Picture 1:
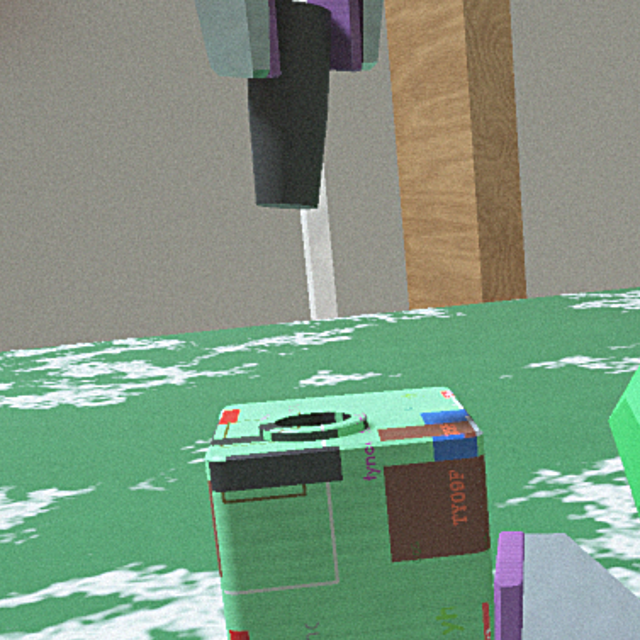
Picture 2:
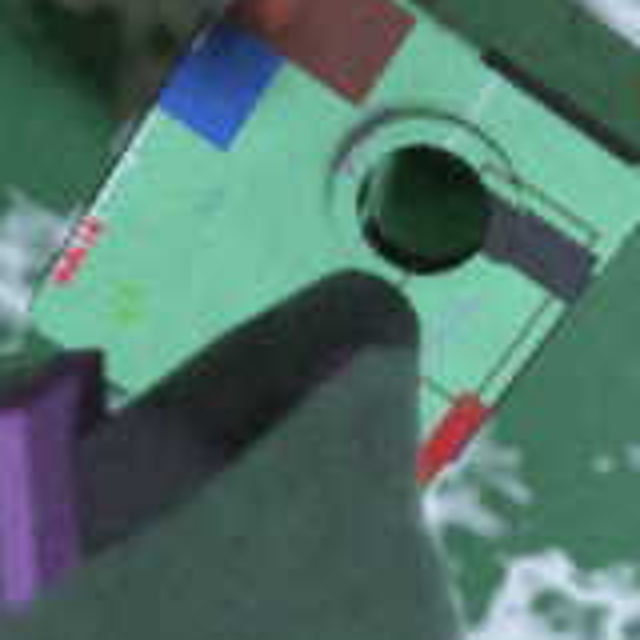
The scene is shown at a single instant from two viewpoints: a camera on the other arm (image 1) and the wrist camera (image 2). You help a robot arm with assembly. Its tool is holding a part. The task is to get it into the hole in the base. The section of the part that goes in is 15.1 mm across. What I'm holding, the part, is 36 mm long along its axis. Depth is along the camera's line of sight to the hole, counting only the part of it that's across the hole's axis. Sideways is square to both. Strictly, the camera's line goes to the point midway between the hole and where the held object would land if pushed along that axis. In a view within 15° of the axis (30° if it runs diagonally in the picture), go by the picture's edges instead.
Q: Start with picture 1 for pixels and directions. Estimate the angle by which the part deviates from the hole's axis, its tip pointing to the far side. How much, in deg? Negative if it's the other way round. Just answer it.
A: -5.0

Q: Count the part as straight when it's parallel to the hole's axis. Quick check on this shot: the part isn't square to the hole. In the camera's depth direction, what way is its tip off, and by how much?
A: Toward the camera, 5.0°

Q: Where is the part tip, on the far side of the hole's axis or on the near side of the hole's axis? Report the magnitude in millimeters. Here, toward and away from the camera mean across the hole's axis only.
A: Near side, 1.6 mm

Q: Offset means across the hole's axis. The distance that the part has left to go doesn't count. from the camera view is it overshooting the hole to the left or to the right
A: to the left

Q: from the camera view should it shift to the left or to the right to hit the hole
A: to the right
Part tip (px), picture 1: (287, 206)
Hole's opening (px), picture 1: (312, 419)
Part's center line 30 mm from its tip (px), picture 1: (288, 45)
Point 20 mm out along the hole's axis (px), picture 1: (302, 320)
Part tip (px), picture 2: (358, 332)
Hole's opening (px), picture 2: (423, 210)
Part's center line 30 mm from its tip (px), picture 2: (211, 478)
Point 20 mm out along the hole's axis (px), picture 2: (390, 264)
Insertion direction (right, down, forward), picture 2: [0.08, -0.31, 0.95]
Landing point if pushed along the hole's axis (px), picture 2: (436, 203)
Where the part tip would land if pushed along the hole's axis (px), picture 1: (309, 421)

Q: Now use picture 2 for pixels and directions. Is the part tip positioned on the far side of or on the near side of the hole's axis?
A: Near side
